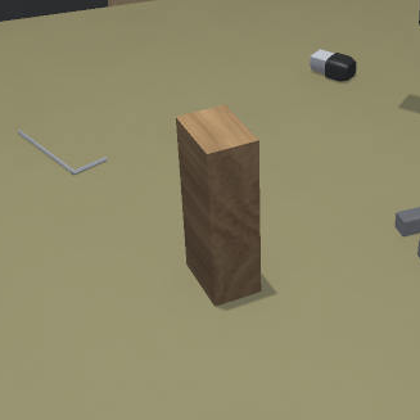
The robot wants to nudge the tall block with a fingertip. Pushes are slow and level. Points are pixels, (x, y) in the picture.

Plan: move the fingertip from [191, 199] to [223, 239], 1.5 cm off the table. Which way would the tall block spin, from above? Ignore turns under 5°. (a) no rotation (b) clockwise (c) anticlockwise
b
